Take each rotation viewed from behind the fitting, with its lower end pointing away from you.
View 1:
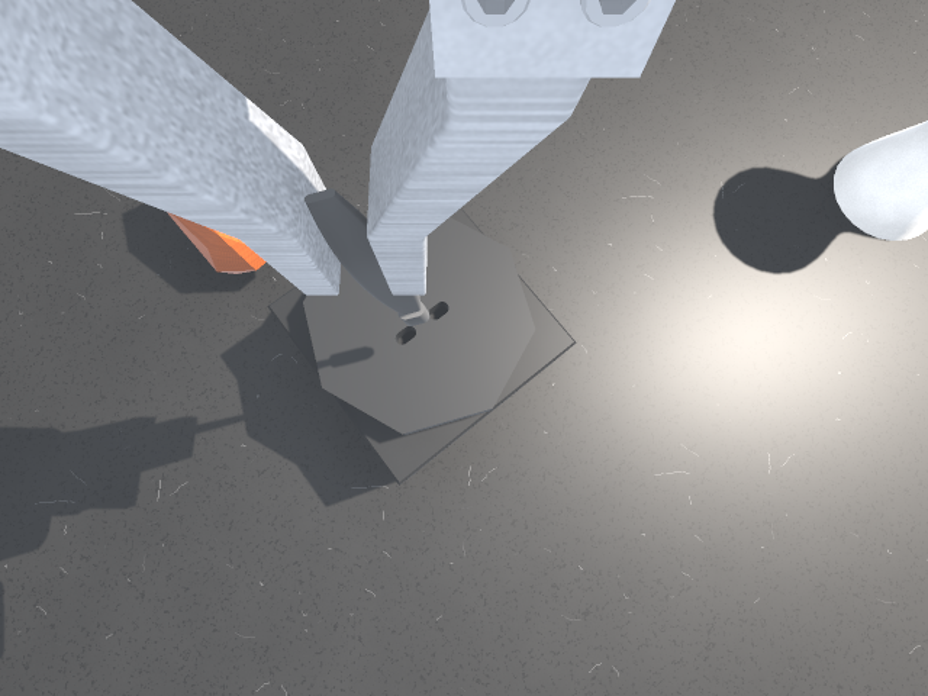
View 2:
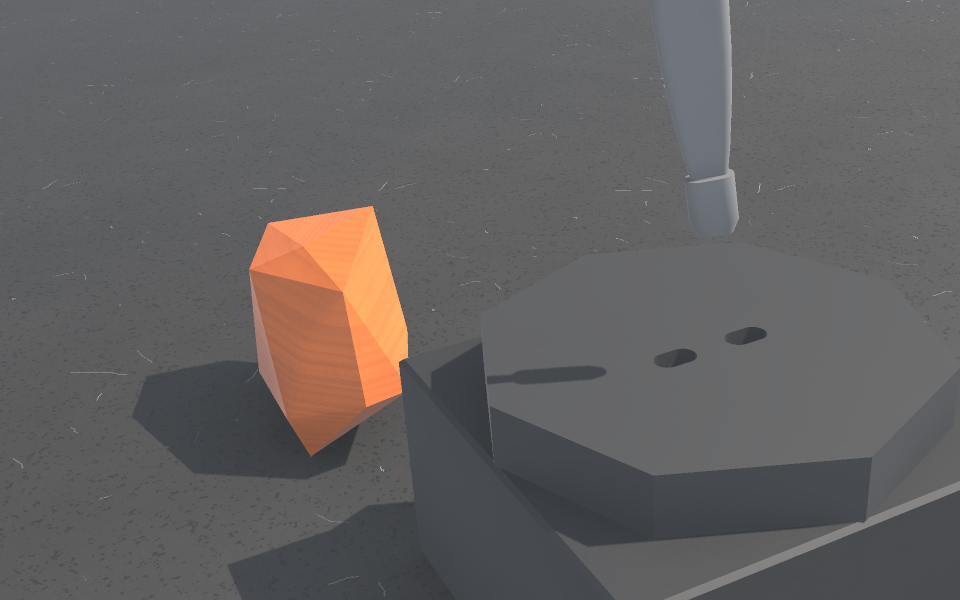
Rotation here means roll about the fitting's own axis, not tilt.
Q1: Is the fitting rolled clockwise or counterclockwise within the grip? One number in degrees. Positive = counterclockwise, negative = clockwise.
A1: +13

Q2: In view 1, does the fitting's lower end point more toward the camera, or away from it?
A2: away

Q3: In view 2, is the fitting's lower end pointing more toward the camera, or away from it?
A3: away

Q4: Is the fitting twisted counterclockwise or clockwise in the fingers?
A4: counterclockwise
